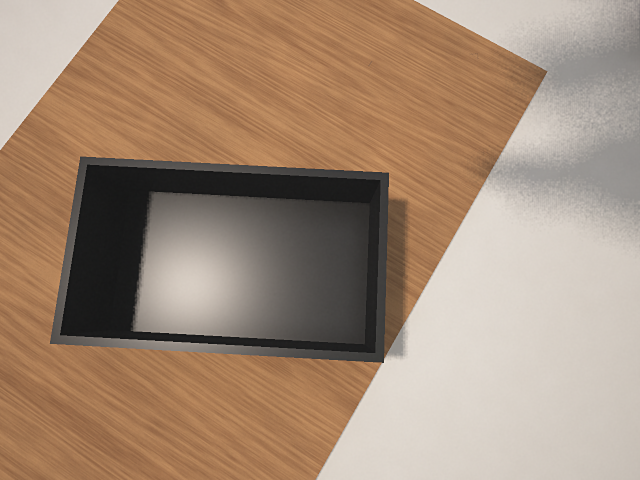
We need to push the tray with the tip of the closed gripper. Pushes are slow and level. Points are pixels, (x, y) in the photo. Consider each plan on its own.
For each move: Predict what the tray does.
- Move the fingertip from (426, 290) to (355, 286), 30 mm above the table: It slides along with almost no turn.
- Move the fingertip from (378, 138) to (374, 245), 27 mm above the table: It slides, and turns clockwise by about 20° (seen from above).
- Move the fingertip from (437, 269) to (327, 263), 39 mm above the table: It slides along with almost no turn.
